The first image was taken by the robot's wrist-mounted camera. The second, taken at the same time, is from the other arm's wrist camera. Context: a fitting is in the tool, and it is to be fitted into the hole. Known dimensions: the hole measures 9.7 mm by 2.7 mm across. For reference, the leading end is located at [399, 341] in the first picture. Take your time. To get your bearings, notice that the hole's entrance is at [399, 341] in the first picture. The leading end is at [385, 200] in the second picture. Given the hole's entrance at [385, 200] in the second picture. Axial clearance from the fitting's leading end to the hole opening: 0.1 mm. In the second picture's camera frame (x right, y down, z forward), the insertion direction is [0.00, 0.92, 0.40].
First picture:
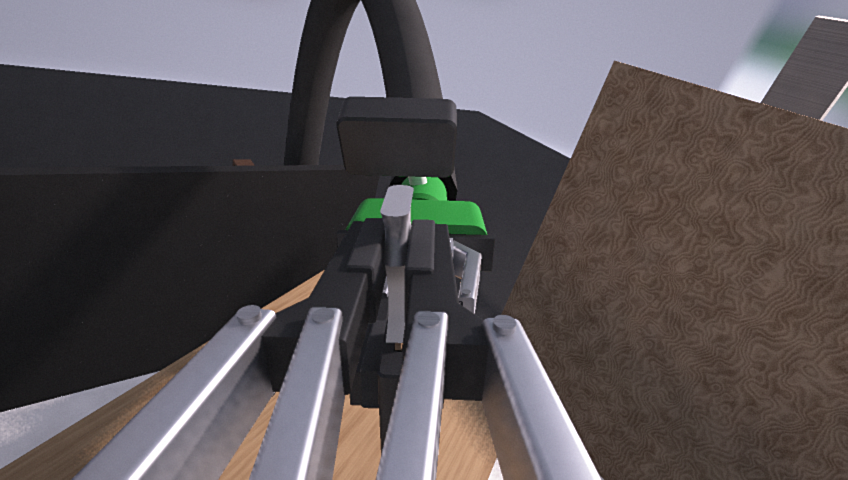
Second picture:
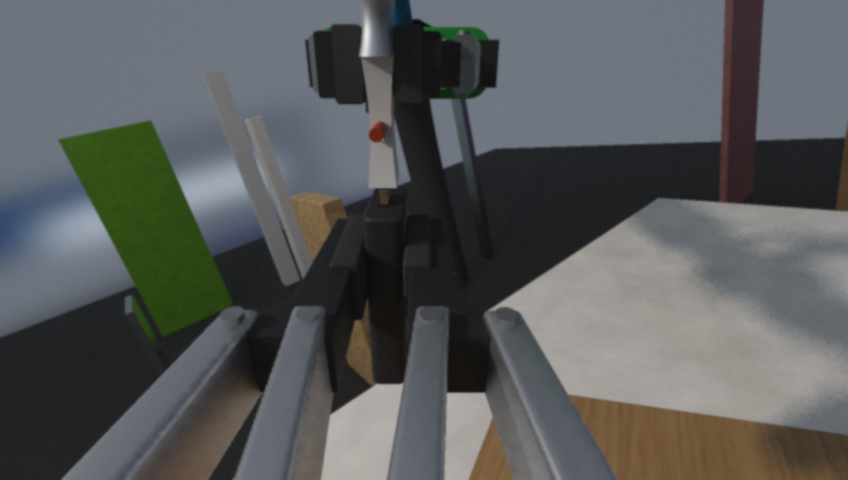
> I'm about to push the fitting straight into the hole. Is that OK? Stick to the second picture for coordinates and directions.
Yes. It's lined up and straight, so push it straight in.
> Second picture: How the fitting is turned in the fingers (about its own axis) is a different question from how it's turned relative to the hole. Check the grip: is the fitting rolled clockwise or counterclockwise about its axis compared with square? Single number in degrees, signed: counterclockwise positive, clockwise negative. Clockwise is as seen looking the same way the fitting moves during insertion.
0
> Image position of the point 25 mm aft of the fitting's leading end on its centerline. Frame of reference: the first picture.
[398, 282]
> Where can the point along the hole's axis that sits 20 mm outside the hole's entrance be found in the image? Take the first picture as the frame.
[399, 295]
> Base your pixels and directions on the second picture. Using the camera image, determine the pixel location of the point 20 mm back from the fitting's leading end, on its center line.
[382, 130]
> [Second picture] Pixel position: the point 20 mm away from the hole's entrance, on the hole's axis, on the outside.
[383, 131]
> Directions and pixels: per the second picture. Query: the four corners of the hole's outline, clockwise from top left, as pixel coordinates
[382, 195], [391, 195], [388, 206], [379, 206]
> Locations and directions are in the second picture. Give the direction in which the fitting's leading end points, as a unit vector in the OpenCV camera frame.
[0.00, 0.92, 0.40]
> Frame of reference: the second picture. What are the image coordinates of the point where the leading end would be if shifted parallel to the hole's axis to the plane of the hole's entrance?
[385, 200]
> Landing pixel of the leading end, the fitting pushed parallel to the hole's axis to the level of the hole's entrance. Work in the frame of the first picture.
[399, 341]
